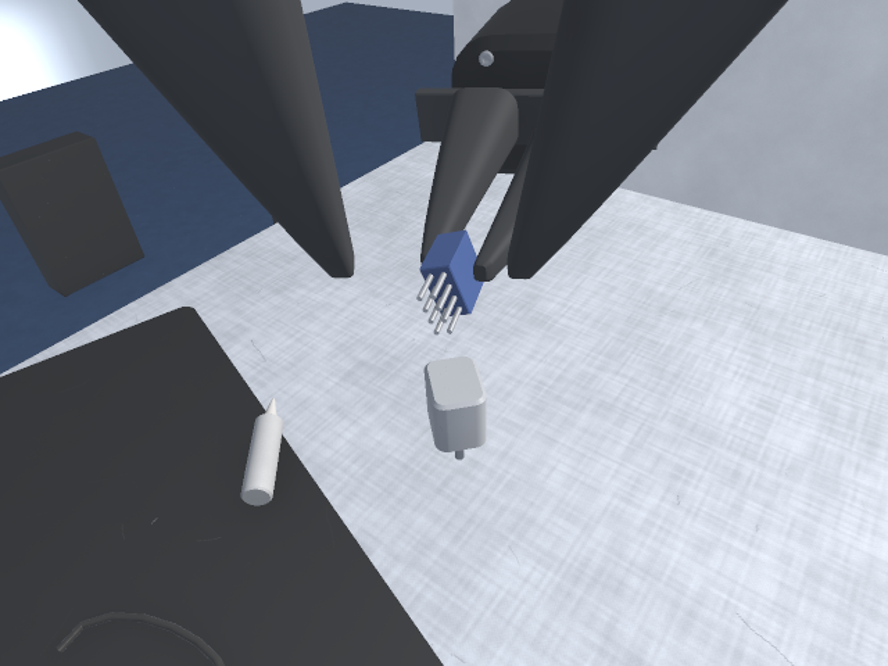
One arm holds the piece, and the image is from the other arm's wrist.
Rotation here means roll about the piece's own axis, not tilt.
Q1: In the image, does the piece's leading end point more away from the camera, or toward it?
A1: toward
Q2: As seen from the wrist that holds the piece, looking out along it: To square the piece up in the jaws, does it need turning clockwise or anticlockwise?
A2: anticlockwise
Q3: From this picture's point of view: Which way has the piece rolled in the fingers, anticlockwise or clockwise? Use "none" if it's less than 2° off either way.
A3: anticlockwise
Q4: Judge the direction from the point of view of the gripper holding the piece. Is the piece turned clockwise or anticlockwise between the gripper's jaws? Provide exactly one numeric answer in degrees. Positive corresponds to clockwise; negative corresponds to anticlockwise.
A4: 15
